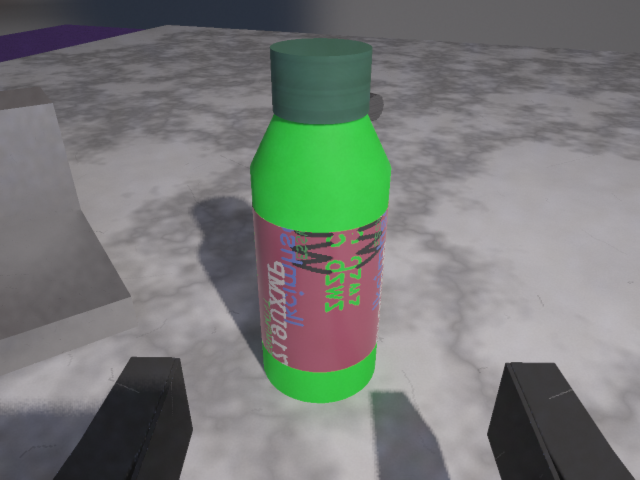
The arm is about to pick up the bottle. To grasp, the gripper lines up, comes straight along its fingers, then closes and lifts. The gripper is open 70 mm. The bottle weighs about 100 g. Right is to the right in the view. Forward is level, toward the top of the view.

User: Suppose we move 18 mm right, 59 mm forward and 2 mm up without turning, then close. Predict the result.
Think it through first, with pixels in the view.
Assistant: Open fingertips: (282, 252) and (497, 254)
Their height above the table: 52 mm
Way in: a finger hits the bottle at (277, 241).
Answer: A finger hits the bottle on the way in.

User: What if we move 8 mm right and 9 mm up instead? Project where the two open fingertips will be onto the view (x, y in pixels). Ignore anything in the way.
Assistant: (219, 366) and (540, 371)

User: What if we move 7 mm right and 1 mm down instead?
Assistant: (219, 397) and (526, 402)

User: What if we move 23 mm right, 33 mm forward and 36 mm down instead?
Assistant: (295, 394) and (514, 397)
